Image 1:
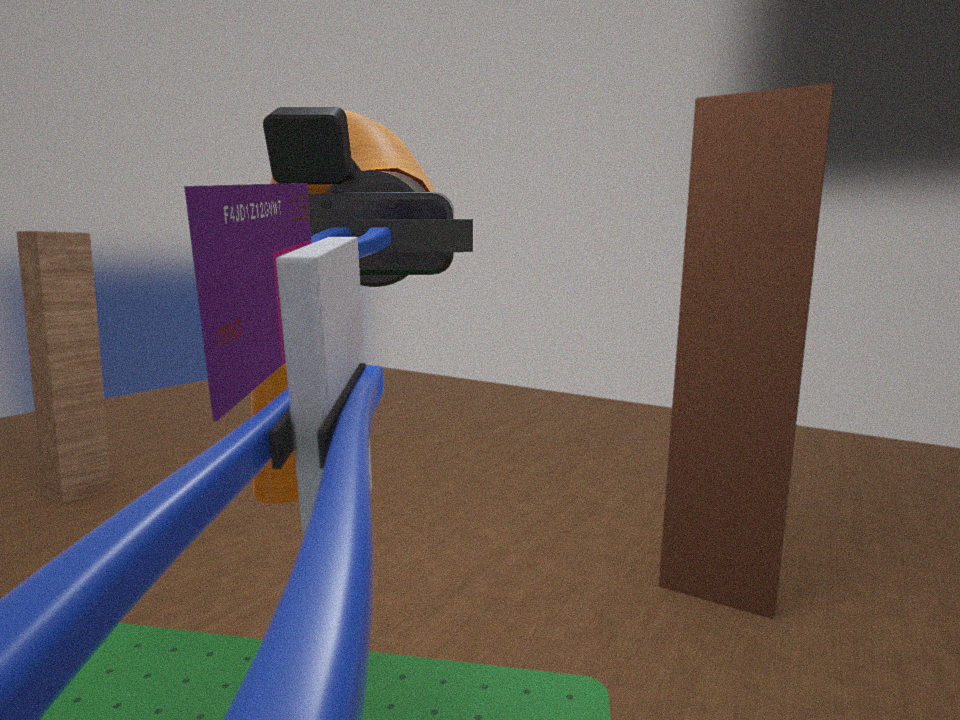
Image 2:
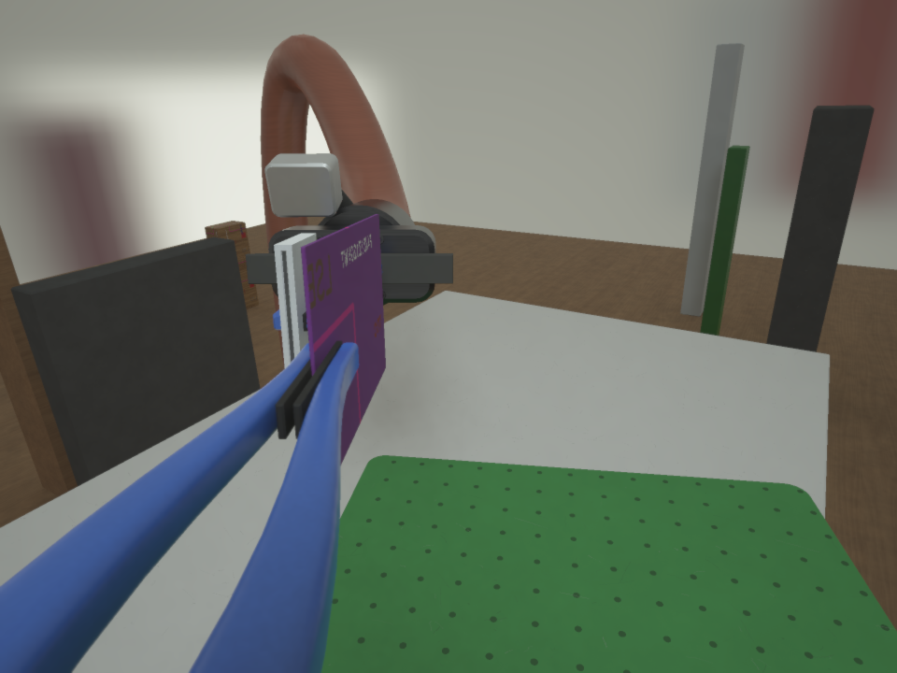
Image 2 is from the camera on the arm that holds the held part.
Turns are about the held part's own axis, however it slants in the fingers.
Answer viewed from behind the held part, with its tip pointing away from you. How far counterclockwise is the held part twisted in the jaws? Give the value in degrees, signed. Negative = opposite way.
0.7

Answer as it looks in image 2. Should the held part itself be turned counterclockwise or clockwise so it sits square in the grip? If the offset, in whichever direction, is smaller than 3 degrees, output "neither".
neither

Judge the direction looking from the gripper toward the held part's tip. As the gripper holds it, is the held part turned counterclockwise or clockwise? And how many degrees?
0.7 degrees counterclockwise
